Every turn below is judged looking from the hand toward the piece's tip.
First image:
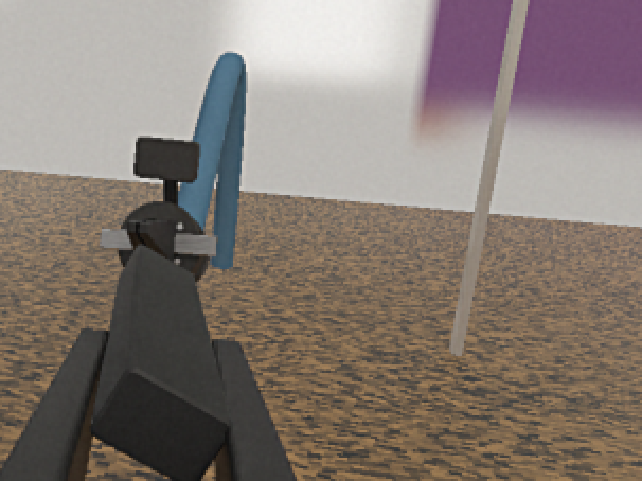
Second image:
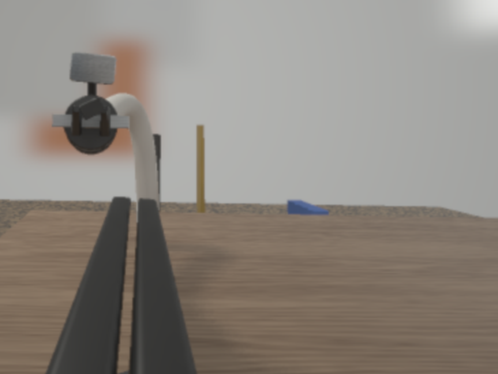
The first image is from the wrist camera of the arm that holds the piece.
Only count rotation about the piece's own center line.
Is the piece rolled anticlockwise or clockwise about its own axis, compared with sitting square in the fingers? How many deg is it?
Clockwise, 27°
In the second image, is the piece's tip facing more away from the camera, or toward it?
Toward
